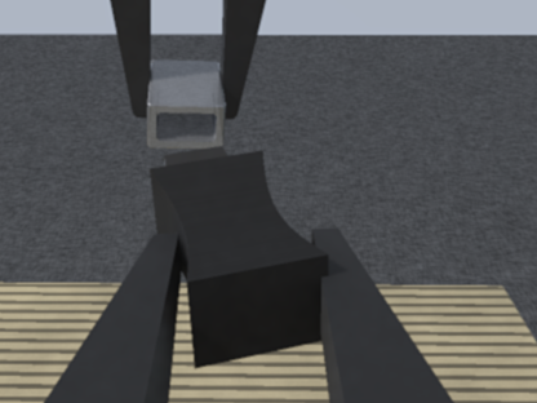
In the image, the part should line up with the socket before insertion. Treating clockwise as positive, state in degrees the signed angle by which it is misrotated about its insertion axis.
-6°
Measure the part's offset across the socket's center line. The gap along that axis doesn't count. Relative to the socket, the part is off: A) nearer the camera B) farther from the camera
A
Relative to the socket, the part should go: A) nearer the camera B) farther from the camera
B
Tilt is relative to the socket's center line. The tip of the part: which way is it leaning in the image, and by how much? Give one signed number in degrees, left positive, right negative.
10°
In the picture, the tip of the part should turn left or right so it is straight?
right
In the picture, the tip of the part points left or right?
left
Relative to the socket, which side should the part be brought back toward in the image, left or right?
Left
